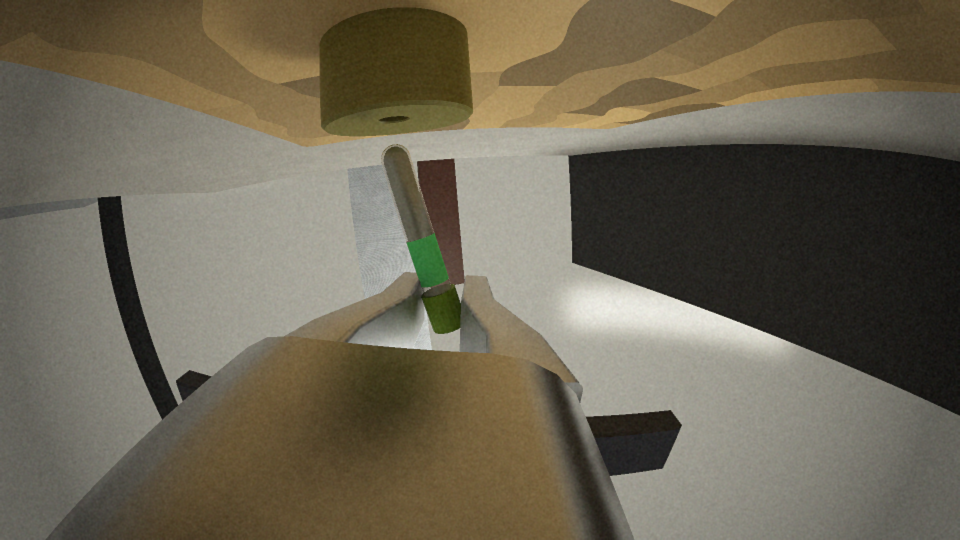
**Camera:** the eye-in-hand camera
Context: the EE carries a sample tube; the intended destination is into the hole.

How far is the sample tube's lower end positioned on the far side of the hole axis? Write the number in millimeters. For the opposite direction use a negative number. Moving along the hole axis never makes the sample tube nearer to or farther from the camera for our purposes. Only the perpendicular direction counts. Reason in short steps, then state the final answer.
Tip at (391, 145), hole at (393, 119)
Gap along the axis ≈ 10.0 mm
Pushed straight in, it lands at (389, 117)
Its miss has a component of 2.7 px towards the camera
Scale that way ≈ 0.56 px/mm
Offset = 2.7 / 0.56 = 4.8 mm
Answer: -4.8

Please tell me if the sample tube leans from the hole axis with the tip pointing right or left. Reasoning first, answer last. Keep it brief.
Tip at (391, 145)
50 mm back along its center line: (434, 280)
If it were straight, that would be at (406, 285)
The difference has a component of 27.8 px right
At about 2.76 px/mm, that's 27.8 / 2.76 = 10.1 mm
Its back end leans asin(10.1 / 50) = 12° that way, so its tip points left
Answer: Left
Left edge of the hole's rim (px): (378, 121)
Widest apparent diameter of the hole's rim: 30 px
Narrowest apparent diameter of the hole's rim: 6 px
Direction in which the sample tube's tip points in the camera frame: [-0.28, -0.93, -0.26]
